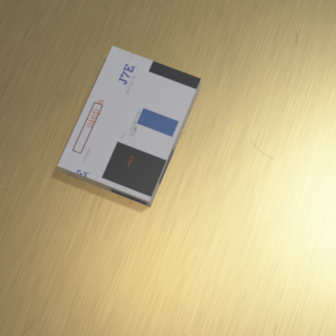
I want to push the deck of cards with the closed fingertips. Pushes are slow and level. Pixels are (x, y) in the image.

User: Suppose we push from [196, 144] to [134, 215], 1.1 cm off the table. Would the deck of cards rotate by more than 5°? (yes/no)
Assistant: yes
